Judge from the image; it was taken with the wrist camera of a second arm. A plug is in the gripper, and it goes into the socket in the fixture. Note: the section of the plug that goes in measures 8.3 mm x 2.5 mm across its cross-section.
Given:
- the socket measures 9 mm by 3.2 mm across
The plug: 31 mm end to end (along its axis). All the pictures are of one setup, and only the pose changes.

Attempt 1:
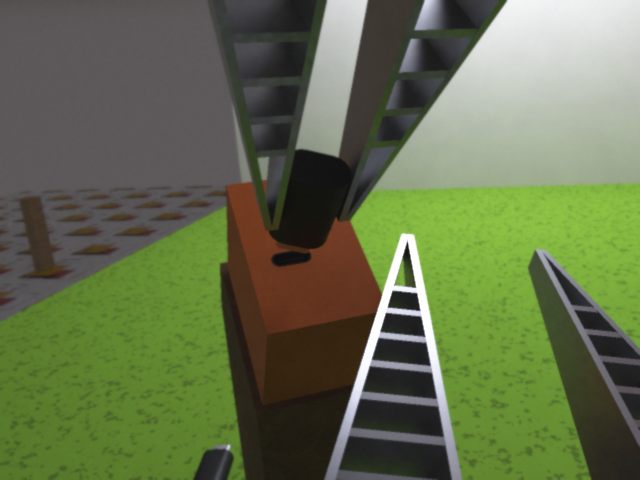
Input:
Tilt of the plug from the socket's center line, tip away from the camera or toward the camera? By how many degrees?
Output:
Away, 10°

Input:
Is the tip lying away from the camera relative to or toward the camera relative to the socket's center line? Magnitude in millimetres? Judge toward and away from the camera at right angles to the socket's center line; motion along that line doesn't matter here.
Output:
Toward, 0.3 mm

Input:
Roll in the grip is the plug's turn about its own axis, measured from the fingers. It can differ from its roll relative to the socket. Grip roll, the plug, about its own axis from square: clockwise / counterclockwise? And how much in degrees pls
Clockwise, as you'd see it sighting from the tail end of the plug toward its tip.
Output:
Clockwise, 22°

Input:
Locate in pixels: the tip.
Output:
[292, 246]

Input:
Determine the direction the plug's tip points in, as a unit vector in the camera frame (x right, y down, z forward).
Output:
[-0.19, 0.49, 0.85]

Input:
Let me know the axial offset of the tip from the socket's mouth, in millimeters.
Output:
4.6 mm

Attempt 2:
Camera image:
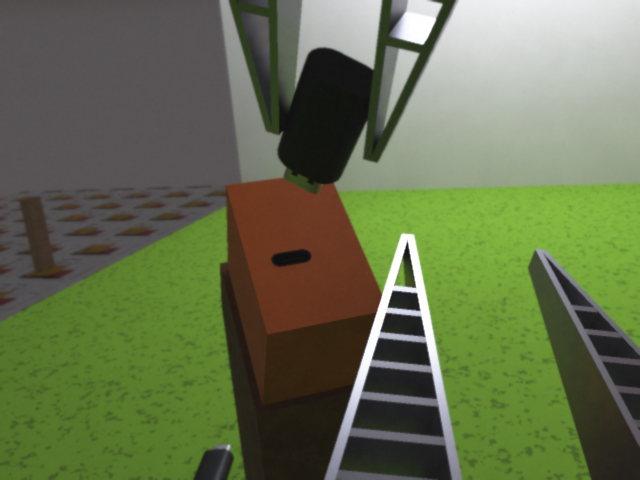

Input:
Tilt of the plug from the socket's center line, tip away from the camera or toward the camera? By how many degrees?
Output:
Away, 7°

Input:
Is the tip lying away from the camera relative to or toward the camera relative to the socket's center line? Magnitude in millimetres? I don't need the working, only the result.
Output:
Toward, 1.3 mm

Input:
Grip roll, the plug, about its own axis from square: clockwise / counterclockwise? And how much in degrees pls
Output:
Clockwise, 1°

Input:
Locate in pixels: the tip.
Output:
[301, 183]

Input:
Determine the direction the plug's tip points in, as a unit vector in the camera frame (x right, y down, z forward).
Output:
[-0.25, 0.52, 0.81]

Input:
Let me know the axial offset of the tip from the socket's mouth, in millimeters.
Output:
26.7 mm

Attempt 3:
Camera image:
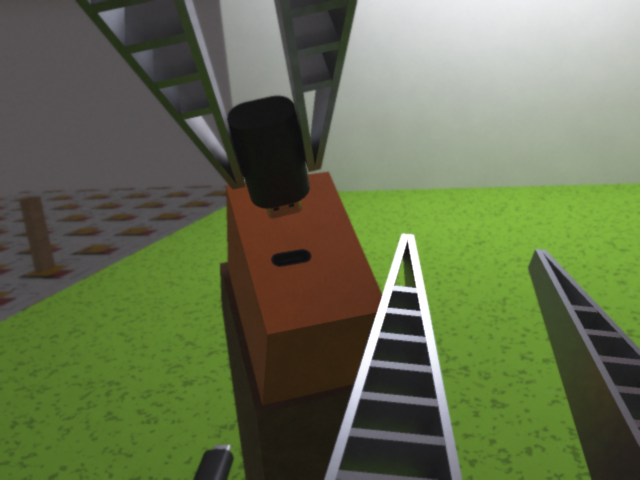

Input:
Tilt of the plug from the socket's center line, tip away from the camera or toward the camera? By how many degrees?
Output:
Away, 4°

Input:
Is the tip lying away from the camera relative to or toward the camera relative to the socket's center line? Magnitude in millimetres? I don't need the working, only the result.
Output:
Away, 5.8 mm

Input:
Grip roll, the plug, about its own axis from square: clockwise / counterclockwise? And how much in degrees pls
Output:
0°

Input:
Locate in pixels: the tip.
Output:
[285, 212]

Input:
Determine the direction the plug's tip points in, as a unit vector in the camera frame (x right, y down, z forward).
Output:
[0.11, 0.59, 0.80]

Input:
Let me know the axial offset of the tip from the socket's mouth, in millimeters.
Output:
9.8 mm

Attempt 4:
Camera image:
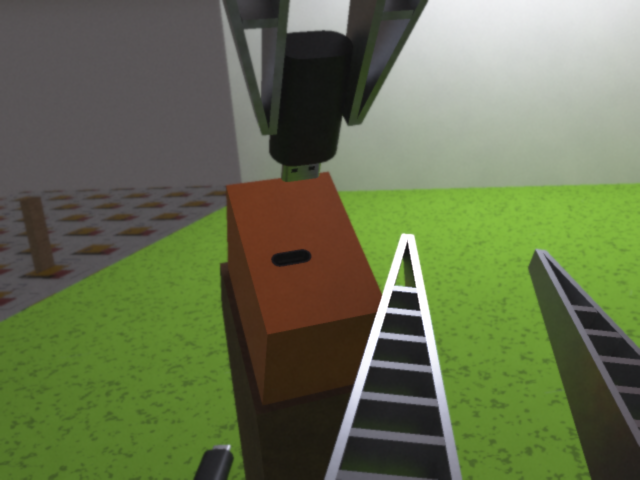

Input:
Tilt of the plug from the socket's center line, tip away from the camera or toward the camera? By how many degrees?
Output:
0°

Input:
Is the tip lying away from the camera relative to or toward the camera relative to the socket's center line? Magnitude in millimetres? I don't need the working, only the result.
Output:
0.0 mm

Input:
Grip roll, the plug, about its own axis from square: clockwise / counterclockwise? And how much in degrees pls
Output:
0°

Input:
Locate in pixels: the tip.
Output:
[300, 176]

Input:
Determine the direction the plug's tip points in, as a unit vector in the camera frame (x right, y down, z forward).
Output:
[-0.10, 0.64, 0.76]

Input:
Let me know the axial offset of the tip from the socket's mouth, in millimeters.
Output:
27.3 mm

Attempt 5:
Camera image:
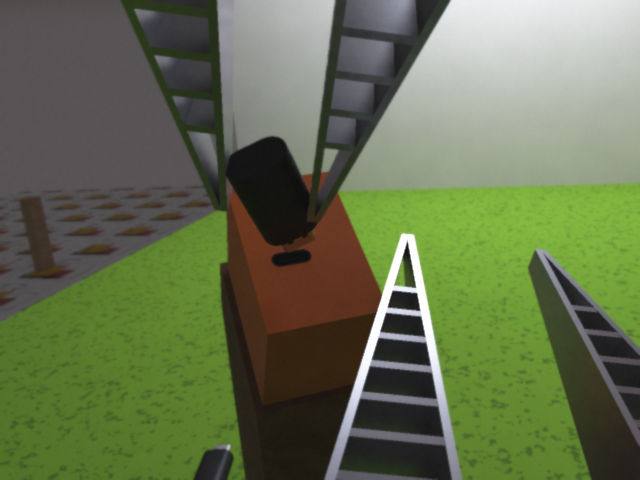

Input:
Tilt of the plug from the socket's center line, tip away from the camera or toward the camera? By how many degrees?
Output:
Away, 7°

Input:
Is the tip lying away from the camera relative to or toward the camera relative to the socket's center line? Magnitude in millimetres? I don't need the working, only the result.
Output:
Away, 0.8 mm

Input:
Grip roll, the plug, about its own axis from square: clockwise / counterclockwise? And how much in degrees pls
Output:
Counterclockwise, 26°

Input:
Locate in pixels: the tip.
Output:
[300, 243]

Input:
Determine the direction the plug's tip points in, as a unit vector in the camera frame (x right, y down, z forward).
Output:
[0.26, 0.55, 0.80]

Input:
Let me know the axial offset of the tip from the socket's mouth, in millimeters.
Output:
4.9 mm

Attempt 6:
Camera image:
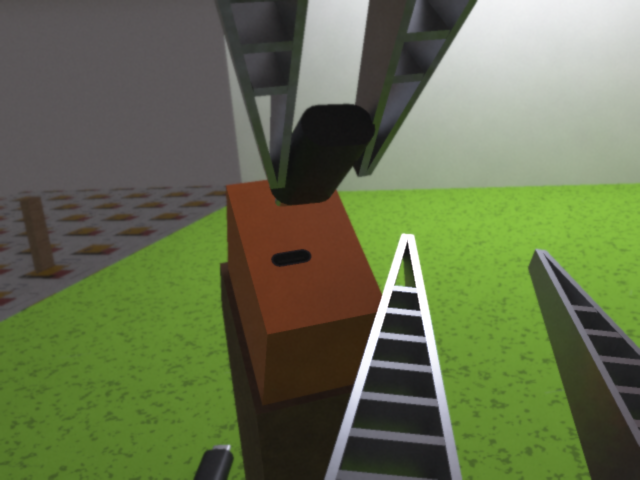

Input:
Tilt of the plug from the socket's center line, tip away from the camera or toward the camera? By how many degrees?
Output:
Away, 18°

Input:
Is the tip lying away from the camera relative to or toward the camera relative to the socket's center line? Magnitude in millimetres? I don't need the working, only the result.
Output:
Toward, 1.1 mm

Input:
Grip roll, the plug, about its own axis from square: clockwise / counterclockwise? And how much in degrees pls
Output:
Clockwise, 1°

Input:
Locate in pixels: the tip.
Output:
[293, 200]

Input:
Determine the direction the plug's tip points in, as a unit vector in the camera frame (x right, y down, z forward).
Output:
[-0.29, 0.35, 0.89]

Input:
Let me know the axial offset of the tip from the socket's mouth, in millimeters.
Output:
21.1 mm
